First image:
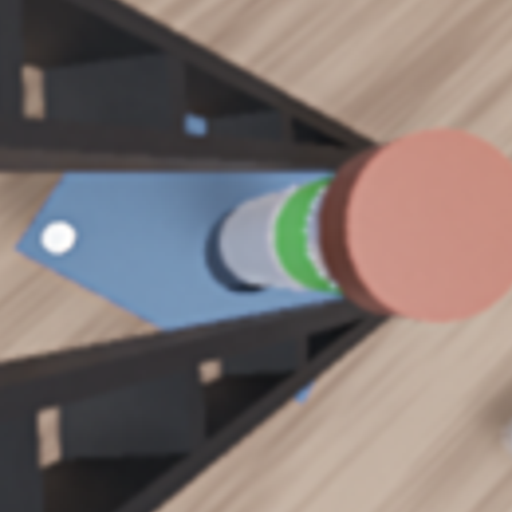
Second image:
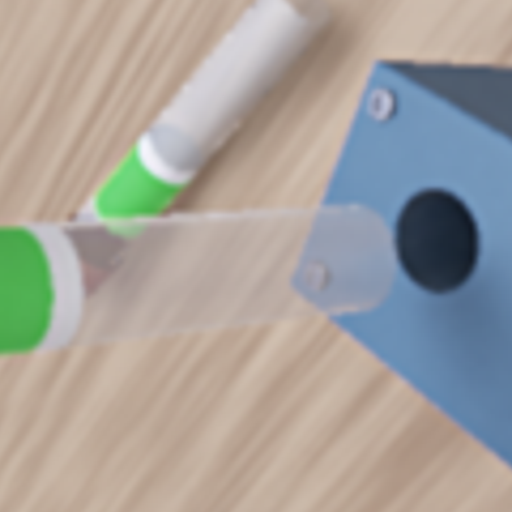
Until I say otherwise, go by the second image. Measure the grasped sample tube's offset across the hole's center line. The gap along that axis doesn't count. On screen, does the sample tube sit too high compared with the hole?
No

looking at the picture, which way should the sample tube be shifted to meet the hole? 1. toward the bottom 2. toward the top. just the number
2

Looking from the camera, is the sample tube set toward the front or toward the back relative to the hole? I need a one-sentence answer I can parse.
It is set toward the back.

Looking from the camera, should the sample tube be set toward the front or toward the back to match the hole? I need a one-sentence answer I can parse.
It should be set toward the front.

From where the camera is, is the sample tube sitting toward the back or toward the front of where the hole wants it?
back

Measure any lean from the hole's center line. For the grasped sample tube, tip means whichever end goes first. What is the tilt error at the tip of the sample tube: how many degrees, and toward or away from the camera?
4° toward the camera

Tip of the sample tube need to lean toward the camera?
No

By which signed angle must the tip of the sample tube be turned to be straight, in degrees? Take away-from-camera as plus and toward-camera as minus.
+4°
